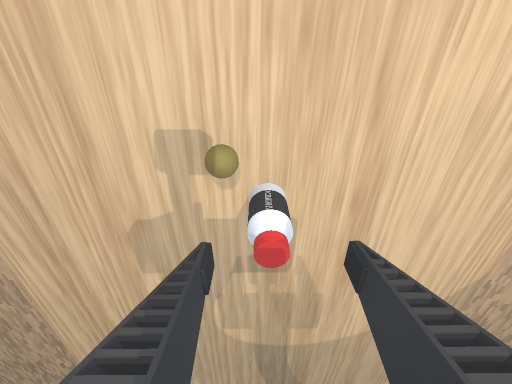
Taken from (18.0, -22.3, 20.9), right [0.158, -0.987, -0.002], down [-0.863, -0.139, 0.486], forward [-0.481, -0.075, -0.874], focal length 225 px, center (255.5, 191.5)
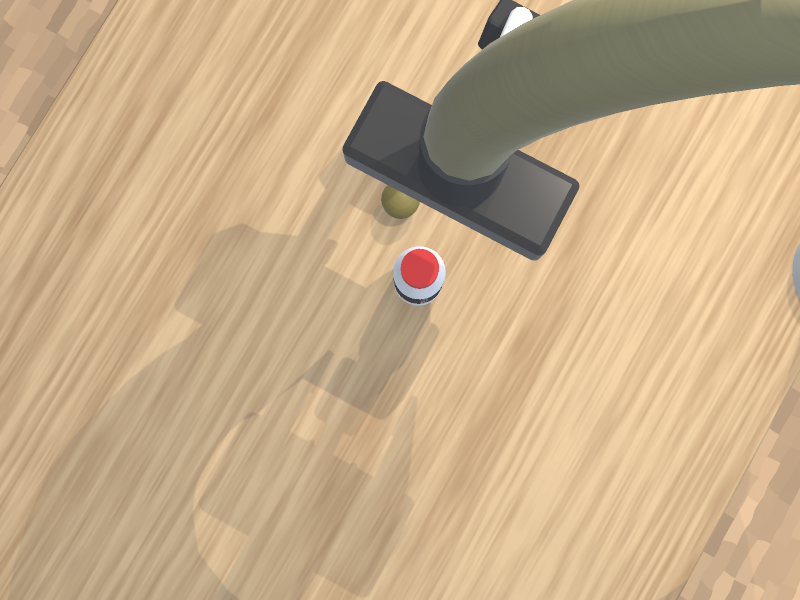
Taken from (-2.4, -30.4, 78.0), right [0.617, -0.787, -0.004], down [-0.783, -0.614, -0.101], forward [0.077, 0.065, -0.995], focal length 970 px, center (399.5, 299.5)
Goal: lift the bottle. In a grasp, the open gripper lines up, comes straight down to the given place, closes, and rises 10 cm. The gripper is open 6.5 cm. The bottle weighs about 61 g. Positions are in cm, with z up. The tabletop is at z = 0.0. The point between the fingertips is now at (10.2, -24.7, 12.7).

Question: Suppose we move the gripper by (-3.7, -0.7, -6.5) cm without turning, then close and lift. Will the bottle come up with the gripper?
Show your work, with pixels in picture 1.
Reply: Open fingertips: (231, 230) and (310, 229)
Their height above the table: 6.2 cm
Way in: clear.
The fingers overlap it by 2.1 cm from their tips.
Width at the pads: 3.3 cm
Once gripped, the pads press on it about 30° from head-on.
Weight: about 61 g
Center of mass: (269, 219), 0.7 cm horizontally from the middle of where it's gripped
The pads can hold that.
Answer: Yes

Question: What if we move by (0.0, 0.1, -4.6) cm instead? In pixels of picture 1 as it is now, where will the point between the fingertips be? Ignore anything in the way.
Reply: (271, 203)

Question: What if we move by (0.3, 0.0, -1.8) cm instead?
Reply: (277, 226)
